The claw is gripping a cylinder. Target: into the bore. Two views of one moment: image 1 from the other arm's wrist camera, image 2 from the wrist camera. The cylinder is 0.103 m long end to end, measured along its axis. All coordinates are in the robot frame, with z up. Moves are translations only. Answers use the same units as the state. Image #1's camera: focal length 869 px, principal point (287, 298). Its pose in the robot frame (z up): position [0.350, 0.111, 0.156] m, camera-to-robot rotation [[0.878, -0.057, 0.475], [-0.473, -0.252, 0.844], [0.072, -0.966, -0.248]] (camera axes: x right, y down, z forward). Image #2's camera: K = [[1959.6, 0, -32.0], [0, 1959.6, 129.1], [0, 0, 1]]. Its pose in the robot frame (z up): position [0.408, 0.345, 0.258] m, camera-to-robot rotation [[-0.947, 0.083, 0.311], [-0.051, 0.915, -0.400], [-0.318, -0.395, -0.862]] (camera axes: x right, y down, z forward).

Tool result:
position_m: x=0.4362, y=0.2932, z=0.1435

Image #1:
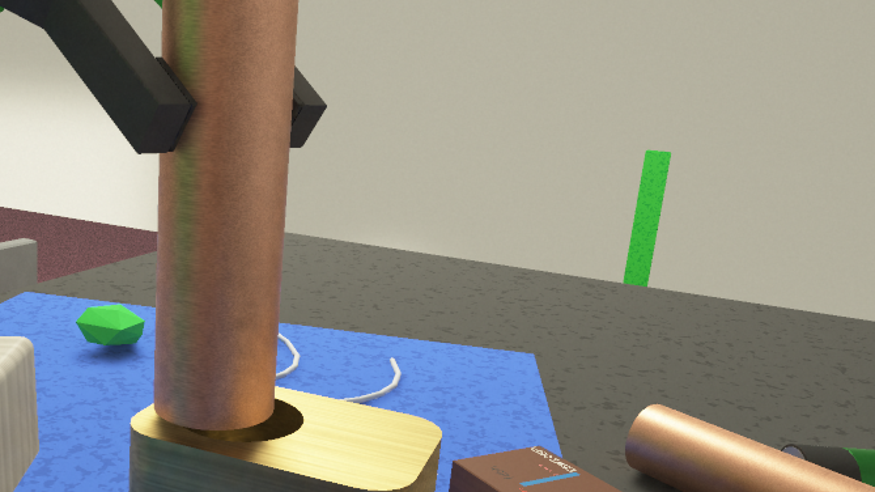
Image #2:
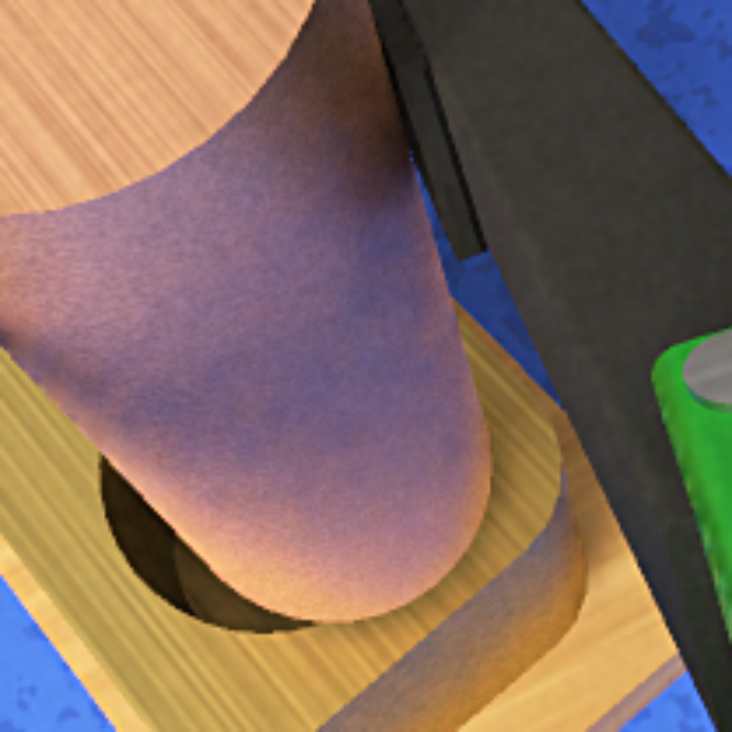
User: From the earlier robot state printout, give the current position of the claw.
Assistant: x=0.4362, y=0.2932, z=0.1435

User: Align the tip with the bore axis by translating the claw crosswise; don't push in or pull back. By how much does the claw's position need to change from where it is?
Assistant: x=0.0069, y=-0.0010, z=0.0000
